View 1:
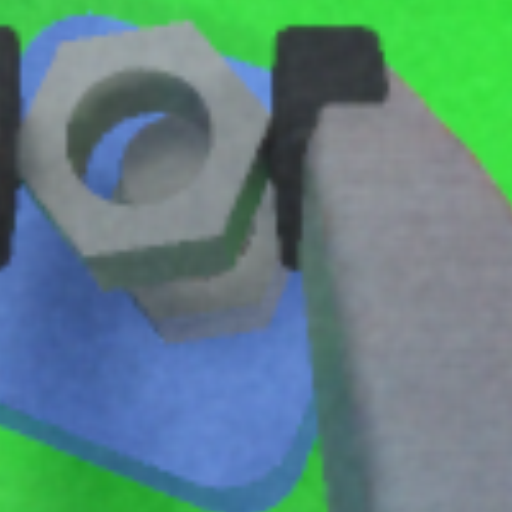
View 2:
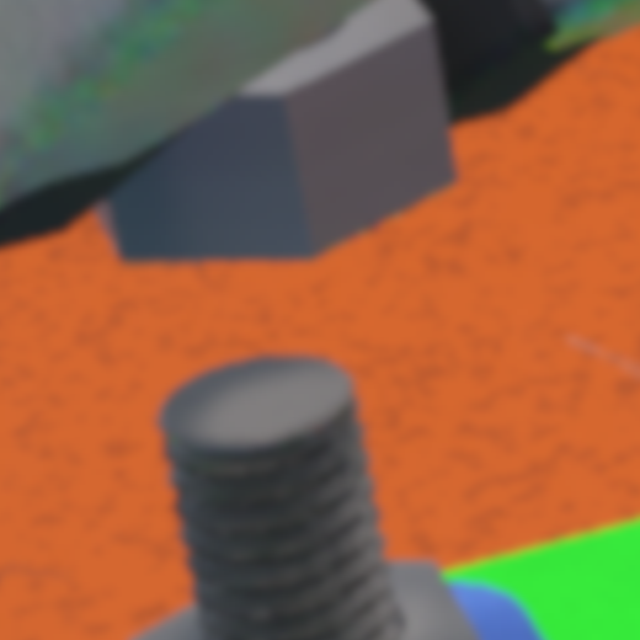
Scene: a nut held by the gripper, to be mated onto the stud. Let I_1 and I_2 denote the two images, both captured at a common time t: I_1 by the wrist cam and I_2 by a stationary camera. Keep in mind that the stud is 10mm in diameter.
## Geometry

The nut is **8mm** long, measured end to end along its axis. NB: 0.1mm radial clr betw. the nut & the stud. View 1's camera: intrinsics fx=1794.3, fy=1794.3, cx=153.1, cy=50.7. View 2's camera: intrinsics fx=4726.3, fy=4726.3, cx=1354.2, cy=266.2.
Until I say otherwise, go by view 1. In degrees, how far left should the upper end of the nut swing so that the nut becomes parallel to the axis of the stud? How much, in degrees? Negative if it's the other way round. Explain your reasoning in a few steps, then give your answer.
Lower end at (154, 178)
10 mm back along its center line: (135, 127)
If it were straight, that would be at (135, 127)
The difference has a component of 0.0 px right
At about 14.73 px/mm, that's 0.0 / 14.73 = 0.0 mm
Its upper end leans asin(0.0 / 10) = 0° that way
=> 0
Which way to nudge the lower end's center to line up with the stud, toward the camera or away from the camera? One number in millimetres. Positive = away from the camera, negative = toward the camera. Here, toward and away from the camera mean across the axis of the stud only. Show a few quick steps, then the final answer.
View 1: lower end at (154, 178), stud at (177, 168)
View 2: lower end at (270, 191), stud at (255, 395)
Let g be the gap along the axis, d the offset away from view 1's camera, and s the offset to the right in view 1
s ≈ -1.9 mm
In view 1 it looks -0.1 mm out along the axis: 0.36 g + 0.93 d + 0.02 s = -0.1
In view 2 it looks 9.4 mm out along the axis: 0.9 g + 0.28 d + 0.32 s = 9.4
Solving: g = 12.7 mm, d = -5.0 mm
=> +5.0
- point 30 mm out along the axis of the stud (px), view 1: (125, 9)
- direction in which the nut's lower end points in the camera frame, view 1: [0.12, 0.41, 0.91]
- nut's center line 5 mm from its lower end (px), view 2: (252, 94)
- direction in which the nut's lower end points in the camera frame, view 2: [0.07, 0.90, 0.43]
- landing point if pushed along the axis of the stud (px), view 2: (315, 427)
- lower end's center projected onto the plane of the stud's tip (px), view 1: (174, 232)
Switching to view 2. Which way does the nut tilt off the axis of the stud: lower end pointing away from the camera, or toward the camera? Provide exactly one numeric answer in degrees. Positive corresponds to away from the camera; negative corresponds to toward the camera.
0
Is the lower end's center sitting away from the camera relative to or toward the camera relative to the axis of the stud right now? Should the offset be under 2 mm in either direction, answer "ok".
toward
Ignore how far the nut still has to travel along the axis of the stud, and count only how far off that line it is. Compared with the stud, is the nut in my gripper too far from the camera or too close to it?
It's too close to the camera.
